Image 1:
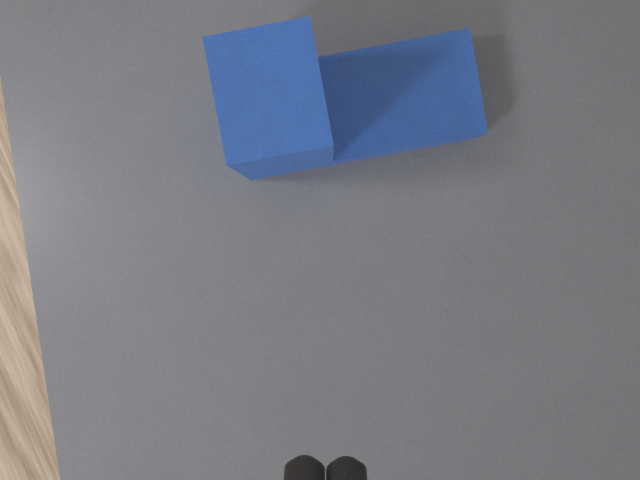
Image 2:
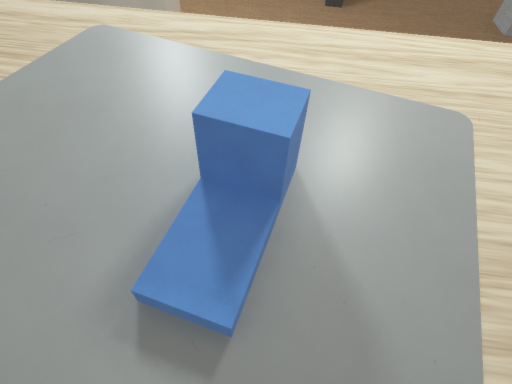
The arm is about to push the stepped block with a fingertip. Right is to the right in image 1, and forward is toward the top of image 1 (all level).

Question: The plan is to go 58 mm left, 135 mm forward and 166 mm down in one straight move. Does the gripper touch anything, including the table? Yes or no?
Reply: Yes
